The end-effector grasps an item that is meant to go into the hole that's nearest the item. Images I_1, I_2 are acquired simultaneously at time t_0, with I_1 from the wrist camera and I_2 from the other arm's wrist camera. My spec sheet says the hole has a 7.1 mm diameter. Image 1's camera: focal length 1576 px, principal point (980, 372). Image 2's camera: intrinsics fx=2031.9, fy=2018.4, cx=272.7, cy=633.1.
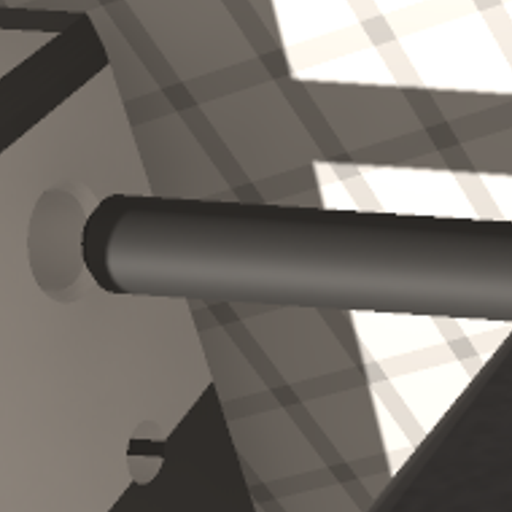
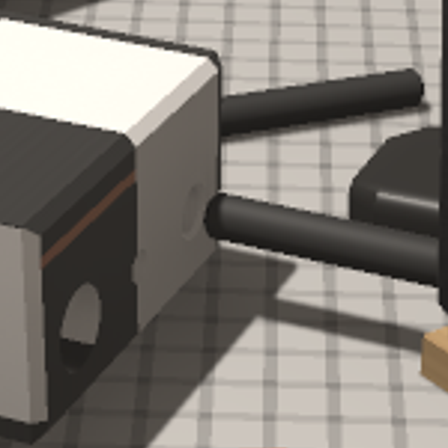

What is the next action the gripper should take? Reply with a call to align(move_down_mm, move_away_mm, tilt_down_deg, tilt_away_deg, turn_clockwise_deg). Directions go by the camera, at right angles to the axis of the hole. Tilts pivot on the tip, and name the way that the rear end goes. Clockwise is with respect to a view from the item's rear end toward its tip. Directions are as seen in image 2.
align(0.1, 0.0, 0, 0, 0)
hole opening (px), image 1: (68, 240)
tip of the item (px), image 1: (103, 242)
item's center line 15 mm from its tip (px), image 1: (315, 257)
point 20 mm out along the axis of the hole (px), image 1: (349, 261)
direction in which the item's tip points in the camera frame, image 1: [-1.00, -0.07, 0.05]
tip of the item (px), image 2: (210, 214)
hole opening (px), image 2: (194, 211)
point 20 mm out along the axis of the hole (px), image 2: (321, 238)
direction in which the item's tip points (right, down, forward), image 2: [-0.93, -0.26, 0.27]
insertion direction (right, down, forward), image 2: [-0.93, -0.25, 0.27]
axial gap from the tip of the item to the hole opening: 3 mm
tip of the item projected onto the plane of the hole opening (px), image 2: (194, 210)
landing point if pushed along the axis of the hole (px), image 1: (67, 240)
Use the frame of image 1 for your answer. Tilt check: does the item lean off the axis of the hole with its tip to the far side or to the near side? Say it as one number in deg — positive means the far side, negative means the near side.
0
